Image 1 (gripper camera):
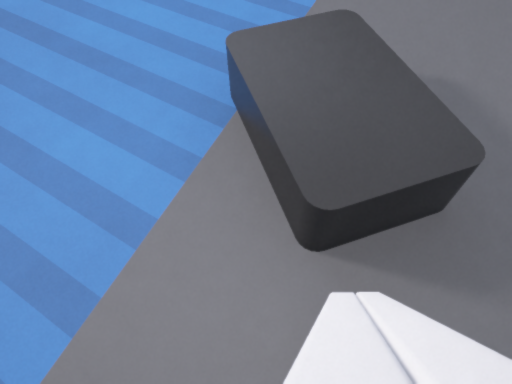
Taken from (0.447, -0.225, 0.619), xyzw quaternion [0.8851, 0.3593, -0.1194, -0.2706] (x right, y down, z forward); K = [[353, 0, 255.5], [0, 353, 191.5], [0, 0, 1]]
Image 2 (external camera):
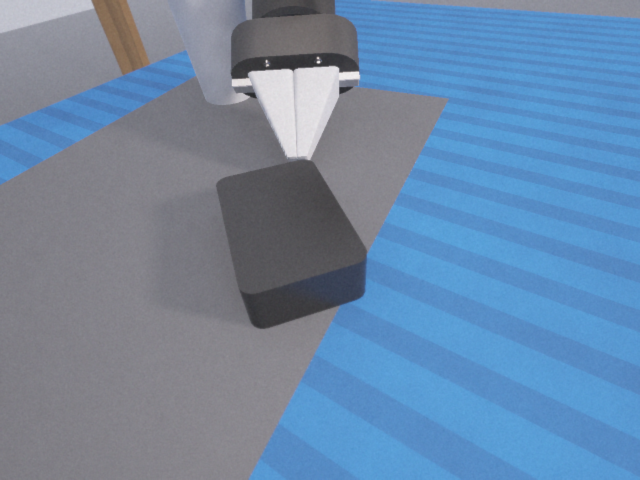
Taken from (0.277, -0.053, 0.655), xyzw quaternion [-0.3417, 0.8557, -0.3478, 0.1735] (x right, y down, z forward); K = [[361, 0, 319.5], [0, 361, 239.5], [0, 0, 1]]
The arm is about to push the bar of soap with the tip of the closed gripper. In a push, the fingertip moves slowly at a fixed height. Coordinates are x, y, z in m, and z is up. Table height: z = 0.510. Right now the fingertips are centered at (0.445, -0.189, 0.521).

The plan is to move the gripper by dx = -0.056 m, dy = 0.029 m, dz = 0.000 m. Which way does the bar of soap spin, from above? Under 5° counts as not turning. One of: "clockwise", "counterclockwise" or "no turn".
clockwise
